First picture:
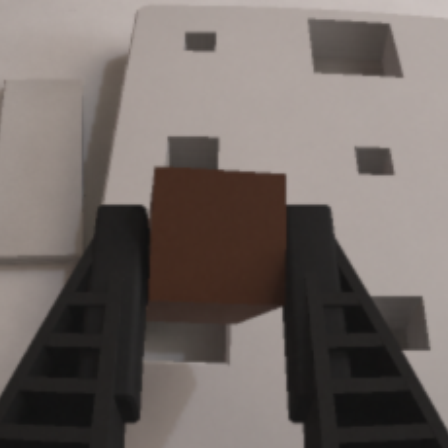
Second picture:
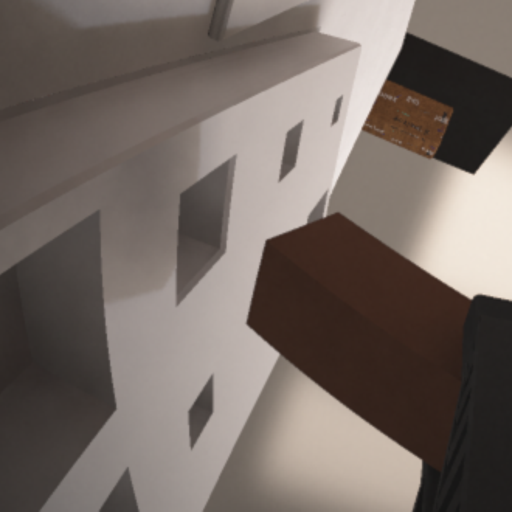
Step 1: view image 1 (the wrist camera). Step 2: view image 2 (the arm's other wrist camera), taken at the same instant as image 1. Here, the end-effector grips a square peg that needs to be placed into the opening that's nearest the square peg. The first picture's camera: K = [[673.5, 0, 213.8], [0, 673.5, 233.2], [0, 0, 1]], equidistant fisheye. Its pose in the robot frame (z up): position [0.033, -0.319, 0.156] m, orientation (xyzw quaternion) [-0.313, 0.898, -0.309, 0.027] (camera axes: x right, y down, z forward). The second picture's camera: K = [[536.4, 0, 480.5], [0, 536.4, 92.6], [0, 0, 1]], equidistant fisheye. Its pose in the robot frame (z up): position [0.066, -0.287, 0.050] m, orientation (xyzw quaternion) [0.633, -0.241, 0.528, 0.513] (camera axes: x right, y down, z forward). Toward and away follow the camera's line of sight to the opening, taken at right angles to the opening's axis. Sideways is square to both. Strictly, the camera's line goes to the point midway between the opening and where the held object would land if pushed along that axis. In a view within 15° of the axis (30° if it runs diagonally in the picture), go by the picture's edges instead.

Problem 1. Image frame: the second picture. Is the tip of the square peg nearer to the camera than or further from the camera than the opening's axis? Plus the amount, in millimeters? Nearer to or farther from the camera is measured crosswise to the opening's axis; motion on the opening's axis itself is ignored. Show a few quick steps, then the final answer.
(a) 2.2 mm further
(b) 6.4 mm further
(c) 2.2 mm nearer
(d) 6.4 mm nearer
The second picture: tip at (292, 267), opening at (205, 227)
The first picture: tip at (191, 276), opening at (181, 319)
Let g be the gap along the axis, d the offset away from the second picture's camera, and s the offset downward in the second picture
s ≈ 1.8 mm
In the second picture it looks 16.7 mm out along the axis: 0.93 g + 0.36 d = 16.7
In the first picture it looks 2.8 mm across the axis (right is positive): 0.65 d + 0.76 s = 2.8
Solving: g = 17.1 mm, d = 2.2 mm
Answer: a

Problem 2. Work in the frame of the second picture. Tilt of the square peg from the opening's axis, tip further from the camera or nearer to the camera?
further

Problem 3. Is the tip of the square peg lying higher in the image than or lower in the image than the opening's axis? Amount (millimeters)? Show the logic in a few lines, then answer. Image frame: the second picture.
Tip at (292, 267), opening at (205, 227)
Gap along the axis ≈ 17.0 mm
Pushed straight in, it lands at (207, 238)
Its miss has a component of 9.7 px toward the bottom of the picture
Scale that way ≈ 5.41 px/mm
Offset = 9.7 / 5.41 = 1.8 mm
Answer: 1.8 mm lower

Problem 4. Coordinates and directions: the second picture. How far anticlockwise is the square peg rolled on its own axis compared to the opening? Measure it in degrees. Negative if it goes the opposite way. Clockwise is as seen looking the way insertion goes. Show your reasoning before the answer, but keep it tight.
Across its tip, its midline runs from (281, 305) to (304, 224)
Matched to the opening, that would run from (280, 305) to (305, 224)
So it's rolled about 2° anticlockwise
Answer: 2
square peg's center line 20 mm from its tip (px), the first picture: (201, 262)
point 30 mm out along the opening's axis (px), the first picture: (175, 244)
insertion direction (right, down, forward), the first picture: [0.00, 0.58, 0.81]
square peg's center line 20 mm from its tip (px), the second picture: (380, 333)
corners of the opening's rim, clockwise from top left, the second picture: (182, 197), (234, 159), (224, 250), (178, 300)
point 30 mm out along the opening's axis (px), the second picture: (363, 278)
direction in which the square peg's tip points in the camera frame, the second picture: [-0.84, -0.43, 0.33]
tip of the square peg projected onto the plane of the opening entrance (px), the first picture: (193, 316)

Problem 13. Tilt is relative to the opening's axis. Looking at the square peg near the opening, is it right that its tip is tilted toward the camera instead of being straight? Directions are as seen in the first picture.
No

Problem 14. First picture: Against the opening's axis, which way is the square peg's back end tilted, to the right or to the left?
right
